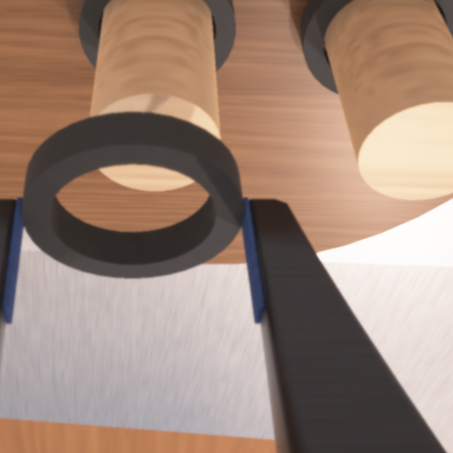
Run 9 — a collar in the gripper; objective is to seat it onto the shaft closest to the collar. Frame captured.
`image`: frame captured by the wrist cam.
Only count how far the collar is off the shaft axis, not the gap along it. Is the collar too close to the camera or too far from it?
Too close
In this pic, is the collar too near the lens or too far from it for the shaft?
Too near
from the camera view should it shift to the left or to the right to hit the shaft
to the right
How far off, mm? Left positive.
3 mm
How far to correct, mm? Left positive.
-3 mm
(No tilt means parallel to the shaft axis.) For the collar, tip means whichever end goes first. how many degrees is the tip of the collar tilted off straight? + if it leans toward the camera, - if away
+4°
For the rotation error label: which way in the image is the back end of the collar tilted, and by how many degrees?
Right, 3°
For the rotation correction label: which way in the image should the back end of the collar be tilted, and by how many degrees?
Left, 3°
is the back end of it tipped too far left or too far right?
right
